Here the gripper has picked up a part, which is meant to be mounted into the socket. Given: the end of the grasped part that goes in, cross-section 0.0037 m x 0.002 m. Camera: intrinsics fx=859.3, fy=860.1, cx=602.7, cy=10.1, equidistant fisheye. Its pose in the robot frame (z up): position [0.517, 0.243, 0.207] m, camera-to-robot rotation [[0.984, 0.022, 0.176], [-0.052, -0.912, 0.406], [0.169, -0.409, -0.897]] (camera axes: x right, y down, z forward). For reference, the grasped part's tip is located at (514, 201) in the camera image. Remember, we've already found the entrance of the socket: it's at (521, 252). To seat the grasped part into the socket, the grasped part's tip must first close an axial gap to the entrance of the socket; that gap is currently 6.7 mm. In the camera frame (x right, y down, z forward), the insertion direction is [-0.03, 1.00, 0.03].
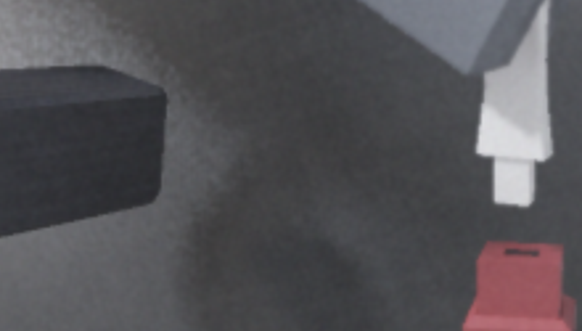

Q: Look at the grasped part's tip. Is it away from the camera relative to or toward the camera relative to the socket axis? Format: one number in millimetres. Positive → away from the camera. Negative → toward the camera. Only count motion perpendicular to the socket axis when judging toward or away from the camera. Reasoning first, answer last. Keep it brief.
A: Tip at (514, 201), socket at (521, 252)
Gap along the axis ≈ 6.7 mm
Pushed straight in, it lands at (514, 259)
Its miss has a component of 7.4 px toward the camera
Scale that way ≈ 2.78 px/mm
Offset = 7.4 / 2.78 = 2.7 mm
Answer: -2.7

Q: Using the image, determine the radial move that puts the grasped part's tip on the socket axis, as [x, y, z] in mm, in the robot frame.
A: [1.1, 1.1, -2.3]

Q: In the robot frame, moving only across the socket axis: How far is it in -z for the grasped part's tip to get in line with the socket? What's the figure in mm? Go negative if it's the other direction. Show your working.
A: Move right ≈ 0.9 mm, along [1.00, -0.04, 0.07]
Move away from the camera ≈ 2.6 mm, along [0.08, 0.44, -0.89]
z: 0.9 × 0.07 + 2.6 × -0.89 = -2.3 mm
Answer: 2.3

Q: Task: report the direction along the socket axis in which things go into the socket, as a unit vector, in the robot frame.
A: [0.00, -0.90, -0.44]

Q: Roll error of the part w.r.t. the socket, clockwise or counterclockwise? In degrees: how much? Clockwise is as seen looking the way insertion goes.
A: Hard to tell from this view: probably between 29 degrees clockwise and 7 degrees counterclockwise. I'd look again from closer, or from another side.

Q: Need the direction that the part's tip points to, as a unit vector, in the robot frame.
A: [0.01, -0.87, -0.49]

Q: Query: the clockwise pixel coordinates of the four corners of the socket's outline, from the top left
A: (505, 248), (540, 250), (538, 256), (503, 254)

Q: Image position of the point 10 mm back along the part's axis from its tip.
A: (515, 111)

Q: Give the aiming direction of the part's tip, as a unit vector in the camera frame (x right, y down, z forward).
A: [-0.03, 1.00, 0.09]

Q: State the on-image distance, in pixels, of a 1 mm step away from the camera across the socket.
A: 2.7

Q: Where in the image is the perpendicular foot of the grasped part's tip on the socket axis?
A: (522, 195)
